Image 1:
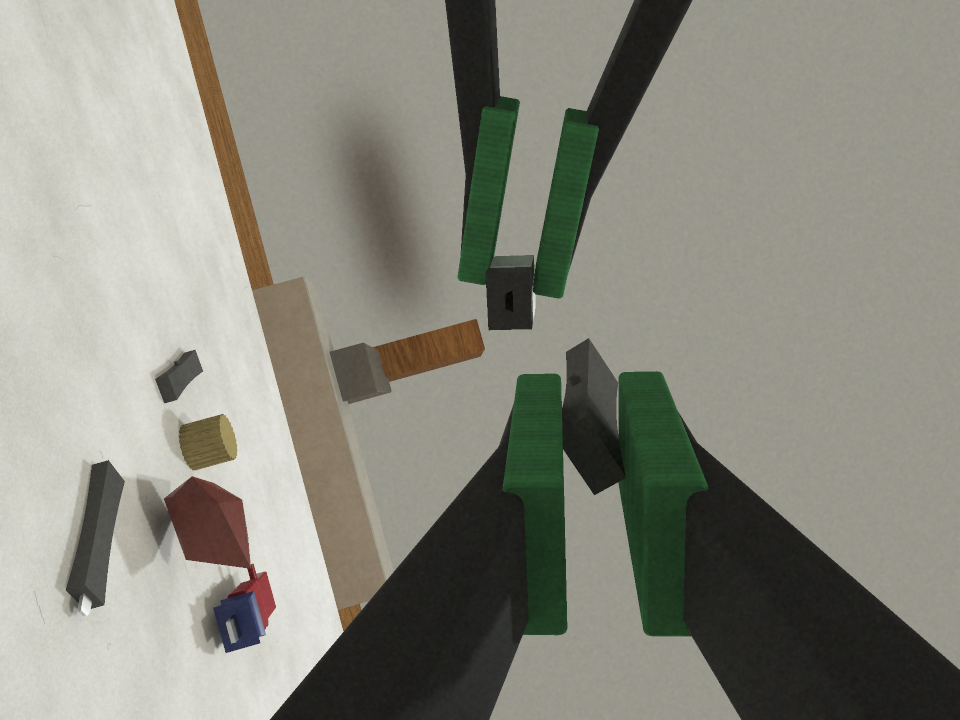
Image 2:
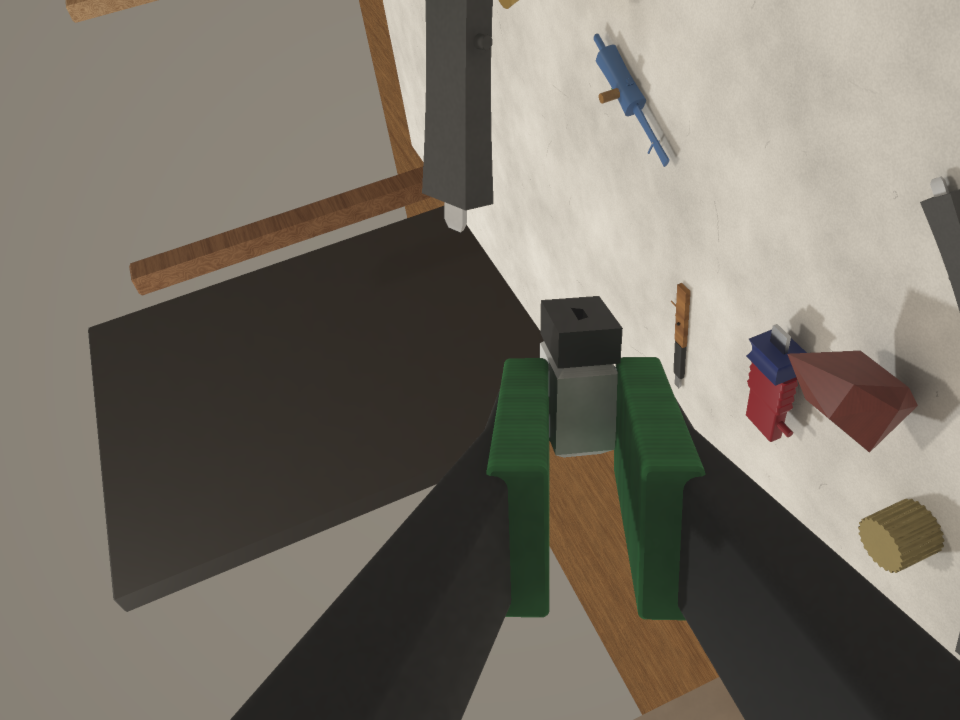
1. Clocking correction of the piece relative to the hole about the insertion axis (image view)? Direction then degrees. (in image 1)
CW 32 deg

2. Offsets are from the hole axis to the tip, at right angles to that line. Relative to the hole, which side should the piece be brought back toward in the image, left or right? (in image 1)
Left

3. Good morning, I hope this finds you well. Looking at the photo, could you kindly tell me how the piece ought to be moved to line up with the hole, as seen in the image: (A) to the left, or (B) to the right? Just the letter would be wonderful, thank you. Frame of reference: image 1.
A

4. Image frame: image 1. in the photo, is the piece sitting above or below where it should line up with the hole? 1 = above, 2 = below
2

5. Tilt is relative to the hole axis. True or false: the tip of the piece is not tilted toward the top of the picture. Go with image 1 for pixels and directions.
True

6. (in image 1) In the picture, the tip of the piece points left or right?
right

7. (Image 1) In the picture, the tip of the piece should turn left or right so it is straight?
left

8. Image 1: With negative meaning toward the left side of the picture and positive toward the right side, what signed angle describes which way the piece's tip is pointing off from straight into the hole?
+2°
